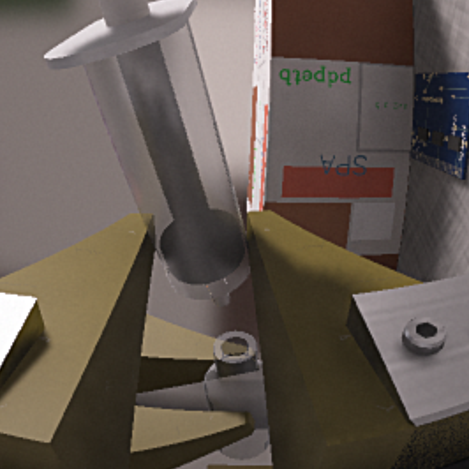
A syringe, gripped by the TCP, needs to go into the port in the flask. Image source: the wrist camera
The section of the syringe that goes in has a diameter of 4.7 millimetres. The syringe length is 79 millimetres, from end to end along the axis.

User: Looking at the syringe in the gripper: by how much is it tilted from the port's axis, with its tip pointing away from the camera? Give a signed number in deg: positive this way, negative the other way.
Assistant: 6
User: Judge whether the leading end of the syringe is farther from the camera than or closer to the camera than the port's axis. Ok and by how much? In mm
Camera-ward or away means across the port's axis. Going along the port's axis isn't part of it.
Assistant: closer, 10 mm
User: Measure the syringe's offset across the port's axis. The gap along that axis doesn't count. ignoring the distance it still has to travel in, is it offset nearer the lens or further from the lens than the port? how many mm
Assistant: nearer the lens, 10 mm
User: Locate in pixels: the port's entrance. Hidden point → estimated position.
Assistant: (234, 346)
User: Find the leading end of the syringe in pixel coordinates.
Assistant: (222, 300)
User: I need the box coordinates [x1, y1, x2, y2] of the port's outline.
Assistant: [221, 336, 248, 356]
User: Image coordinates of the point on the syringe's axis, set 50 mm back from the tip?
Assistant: (154, 102)
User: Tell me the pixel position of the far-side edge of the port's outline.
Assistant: (233, 336)
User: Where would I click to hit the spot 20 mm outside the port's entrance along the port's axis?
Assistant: (230, 299)
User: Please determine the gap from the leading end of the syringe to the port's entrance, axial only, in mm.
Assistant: 30 mm
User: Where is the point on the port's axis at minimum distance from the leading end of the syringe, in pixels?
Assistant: (228, 272)
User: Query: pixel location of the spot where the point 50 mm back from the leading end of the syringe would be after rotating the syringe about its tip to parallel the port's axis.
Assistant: (198, 86)
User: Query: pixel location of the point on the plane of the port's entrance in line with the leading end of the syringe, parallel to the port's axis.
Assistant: (230, 374)
